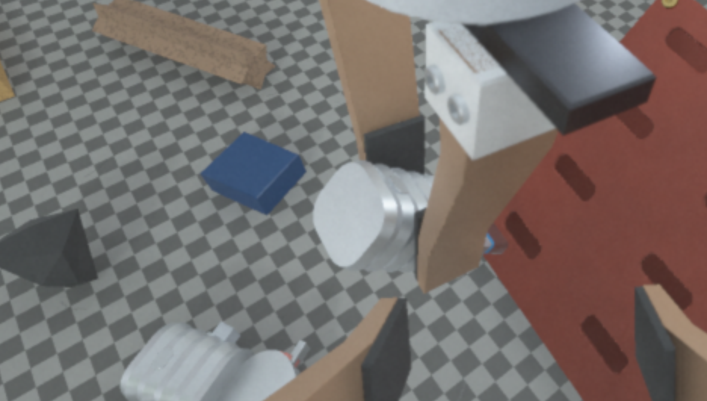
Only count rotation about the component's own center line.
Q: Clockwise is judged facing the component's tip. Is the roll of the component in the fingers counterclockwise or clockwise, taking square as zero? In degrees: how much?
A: 0.0 degrees
